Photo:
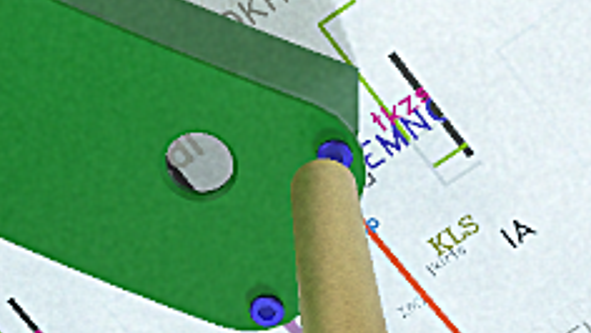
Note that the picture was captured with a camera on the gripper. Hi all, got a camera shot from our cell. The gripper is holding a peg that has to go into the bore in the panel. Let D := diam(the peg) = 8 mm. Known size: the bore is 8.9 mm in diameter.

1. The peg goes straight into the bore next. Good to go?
No. Tilt the peg's back end 4° left, pivoting on its tip. Shift the peg 16 mm left and 4 mm farther from the camera. Then guide it straight in.
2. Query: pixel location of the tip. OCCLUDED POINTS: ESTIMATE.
(322, 185)
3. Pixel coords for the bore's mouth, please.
(198, 166)
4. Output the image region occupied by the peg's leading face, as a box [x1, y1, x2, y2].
[299, 164, 346, 206]
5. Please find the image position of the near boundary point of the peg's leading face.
(327, 164)
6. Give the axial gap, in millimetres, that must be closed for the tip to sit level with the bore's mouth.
9 mm
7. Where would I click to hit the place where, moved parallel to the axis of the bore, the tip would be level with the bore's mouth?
(324, 160)
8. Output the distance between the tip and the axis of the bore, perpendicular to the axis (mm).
16 mm
